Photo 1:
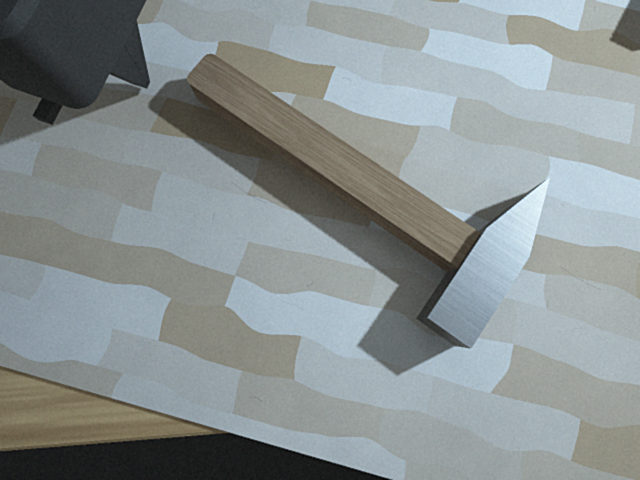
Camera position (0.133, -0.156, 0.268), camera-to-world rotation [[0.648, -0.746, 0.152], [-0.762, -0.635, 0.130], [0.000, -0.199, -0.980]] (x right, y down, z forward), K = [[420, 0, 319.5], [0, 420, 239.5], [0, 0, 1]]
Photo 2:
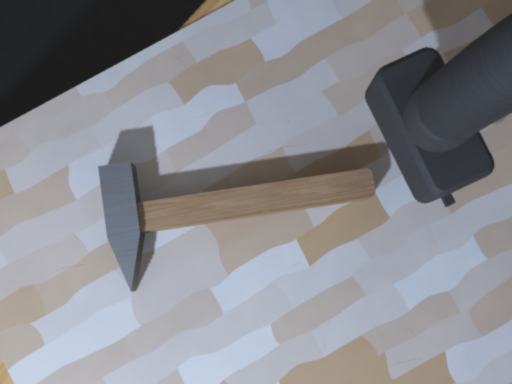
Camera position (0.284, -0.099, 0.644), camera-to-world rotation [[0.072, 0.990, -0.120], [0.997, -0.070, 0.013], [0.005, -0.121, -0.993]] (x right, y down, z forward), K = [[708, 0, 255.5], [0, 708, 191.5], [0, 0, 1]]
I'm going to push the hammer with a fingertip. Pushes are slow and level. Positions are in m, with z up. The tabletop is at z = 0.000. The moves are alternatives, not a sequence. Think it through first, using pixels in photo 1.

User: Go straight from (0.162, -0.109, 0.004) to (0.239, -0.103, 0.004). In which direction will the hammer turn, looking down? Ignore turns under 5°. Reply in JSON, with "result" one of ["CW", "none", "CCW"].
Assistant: Center of mass: (463, 258)
Path: (293, 242) to (362, 150)
Looking along the push, its line passes 0.092 m left of the center of mass.
Pushing on the left turns it clockwise.
Answer: {"result": "CW"}

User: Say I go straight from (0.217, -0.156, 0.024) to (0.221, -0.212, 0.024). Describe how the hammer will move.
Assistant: Center of mass: (463, 258)
Path: (412, 216) to (491, 270)
The line of the push goes through the center of mass.
That leaves almost no lever to turn it.
Answer: It slides along with almost no turn.

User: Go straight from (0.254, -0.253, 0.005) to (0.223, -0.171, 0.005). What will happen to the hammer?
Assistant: Center of mass: (463, 258)
Path: (563, 277) to (428, 231)
Looking along the push, its line passes 0.011 m right of the center of mass.
Pushing on the right turns it counterclockwise.
Answer: It slides, and turns counterclockwise by about 25° (seen from above).

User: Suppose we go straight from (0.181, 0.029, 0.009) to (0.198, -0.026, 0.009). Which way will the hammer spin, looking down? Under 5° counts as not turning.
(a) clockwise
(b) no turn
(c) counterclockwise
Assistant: Center of mass: (463, 258)
Path: (159, 89) to (235, 120)
Looking along the push, its line passes 0.028 m left of the center of mass.
The fingertip meets that side 78° from head-on, so it slides along it, and the force ends up near the center of mass.
Answer: b
